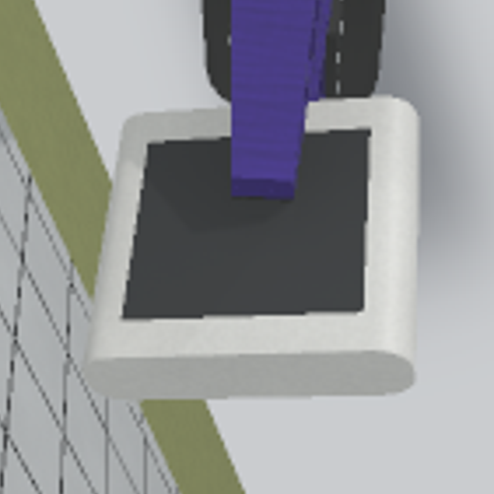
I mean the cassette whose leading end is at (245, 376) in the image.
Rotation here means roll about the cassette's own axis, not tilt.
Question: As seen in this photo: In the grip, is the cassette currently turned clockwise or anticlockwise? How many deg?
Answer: Anticlockwise, 11°
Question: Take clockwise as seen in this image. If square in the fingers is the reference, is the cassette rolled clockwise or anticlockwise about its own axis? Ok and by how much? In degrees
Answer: Anticlockwise, 11°
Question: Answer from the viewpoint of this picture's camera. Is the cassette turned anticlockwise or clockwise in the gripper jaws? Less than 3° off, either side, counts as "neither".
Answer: Anticlockwise
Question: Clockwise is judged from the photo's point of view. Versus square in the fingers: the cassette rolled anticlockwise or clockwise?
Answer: Anticlockwise
